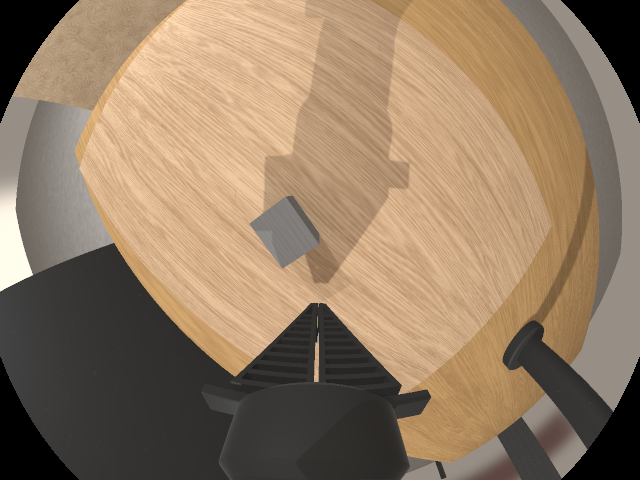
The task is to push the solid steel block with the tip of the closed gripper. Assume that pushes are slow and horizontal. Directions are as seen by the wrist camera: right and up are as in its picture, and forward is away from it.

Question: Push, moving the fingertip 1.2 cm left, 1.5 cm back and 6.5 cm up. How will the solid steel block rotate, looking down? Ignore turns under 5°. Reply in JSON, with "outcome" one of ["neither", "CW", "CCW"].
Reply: {"outcome": "CCW"}
